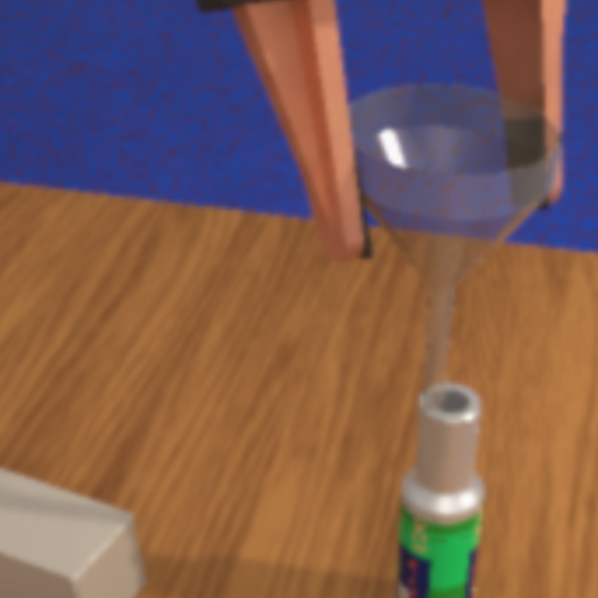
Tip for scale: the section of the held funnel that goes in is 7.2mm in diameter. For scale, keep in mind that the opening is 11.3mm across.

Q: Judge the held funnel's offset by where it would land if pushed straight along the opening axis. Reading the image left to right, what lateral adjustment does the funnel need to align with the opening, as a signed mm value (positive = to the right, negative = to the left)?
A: +5.0 mm
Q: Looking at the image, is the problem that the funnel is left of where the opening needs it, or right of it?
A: It's left of it.
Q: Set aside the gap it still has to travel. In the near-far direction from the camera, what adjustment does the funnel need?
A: Move it farther from the camera.
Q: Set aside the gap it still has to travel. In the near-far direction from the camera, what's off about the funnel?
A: It's too near the camera.
